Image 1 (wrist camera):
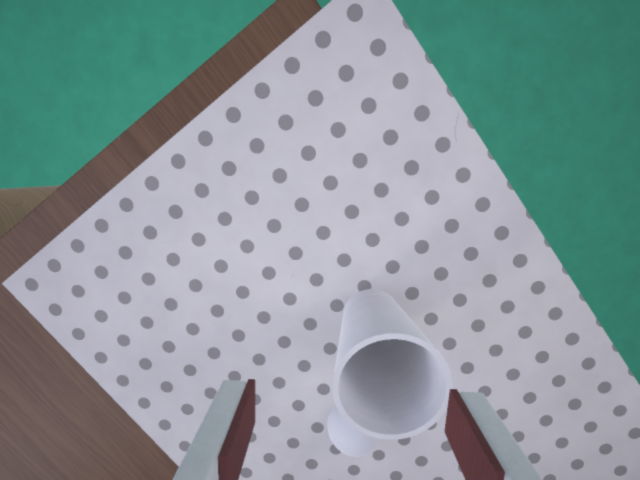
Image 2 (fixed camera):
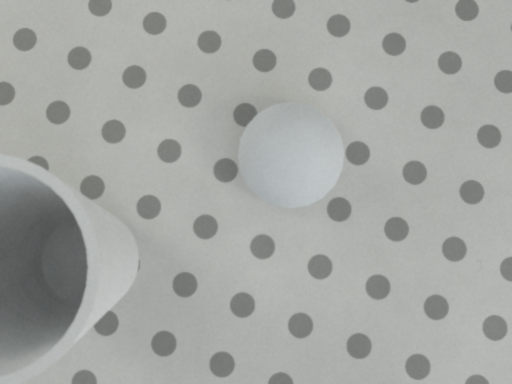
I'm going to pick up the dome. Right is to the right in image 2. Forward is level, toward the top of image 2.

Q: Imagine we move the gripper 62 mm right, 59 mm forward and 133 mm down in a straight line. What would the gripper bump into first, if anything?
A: The cup
